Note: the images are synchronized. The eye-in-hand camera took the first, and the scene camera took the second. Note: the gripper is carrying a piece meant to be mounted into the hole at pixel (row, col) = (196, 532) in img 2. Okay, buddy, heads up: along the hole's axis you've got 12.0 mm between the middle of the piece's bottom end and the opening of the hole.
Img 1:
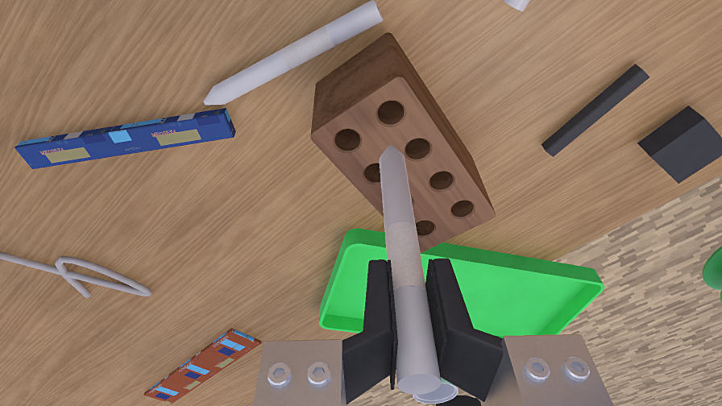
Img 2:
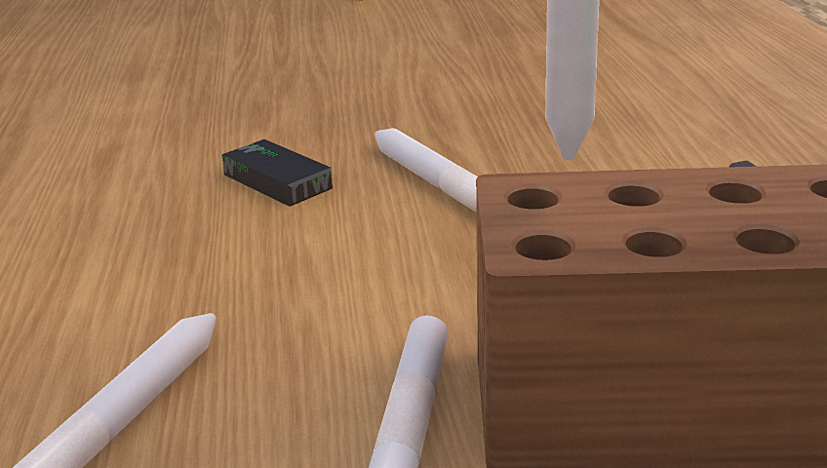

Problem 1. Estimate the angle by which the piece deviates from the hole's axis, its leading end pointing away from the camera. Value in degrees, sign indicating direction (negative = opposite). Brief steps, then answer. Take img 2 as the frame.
Leading end at [568, 157]
30 mm back along its center line: [572, 21]
If it were straight, that would be at [574, 20]
The difference has a component of 0.9 px toward the camera
At about 1.42 px/mm, that's 0.9 / 1.42 = 0.6 mm
Its back end leans asin(0.6 / 30) = 1° that way, so its leading end points away from the camera
Answer: 1
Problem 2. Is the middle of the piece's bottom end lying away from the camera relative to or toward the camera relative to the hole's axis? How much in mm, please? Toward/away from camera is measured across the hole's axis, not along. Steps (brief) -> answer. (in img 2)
Img 2: leading end at [568, 157], hole at [532, 196]
Img 1: leading end at [390, 147], hole at [391, 113]
Let g be the gap along the axis, d the offset away from img 2's camera, and s the offset to the right in img 2
s ≈ 7.6 mm
In img 2 it looks 8.5 mm out along the axis: 0.9 g + 0.44 d - 0.01 s = 8.5
In img 1 it looks -2.8 mm across the axis (right is positive): 0.96 d + 0.28 s = -2.8
Solving: g = 12.0 mm, d = -5.1 mm
Answer: toward, 5.1 mm
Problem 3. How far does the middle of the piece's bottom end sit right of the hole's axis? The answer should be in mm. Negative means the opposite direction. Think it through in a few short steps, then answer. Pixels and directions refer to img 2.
Leading end at [568, 157], hole at [532, 196]
Gap along the axis ≈ 12.0 mm
Pushed straight in, it lands at [566, 207]
Its miss has a component of 34.1 px right
Scale that way ≈ 4.51 px/mm
Offset = 34.1 / 4.51 = 7.6 mm
Answer: 7.6
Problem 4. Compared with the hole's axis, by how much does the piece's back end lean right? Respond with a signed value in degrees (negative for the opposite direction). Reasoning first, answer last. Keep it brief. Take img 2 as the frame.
Leading end at [568, 157]
30 mm back along its center line: [572, 21]
If it were straight, that would be at [574, 20]
The difference has a component of 1.7 px left
At about 5.03 px/mm, that's 1.7 / 5.03 = 0.3 mm
Its back end leans asin(0.3 / 30) = 1° that way, so its leading end points right
Answer: -1
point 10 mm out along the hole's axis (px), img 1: [393, 126]
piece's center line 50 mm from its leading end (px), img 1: [400, 232]
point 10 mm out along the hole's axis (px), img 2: [533, 155]
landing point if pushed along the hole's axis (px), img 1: [387, 132]
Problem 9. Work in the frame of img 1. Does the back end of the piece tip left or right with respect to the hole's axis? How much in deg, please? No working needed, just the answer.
left, 1°
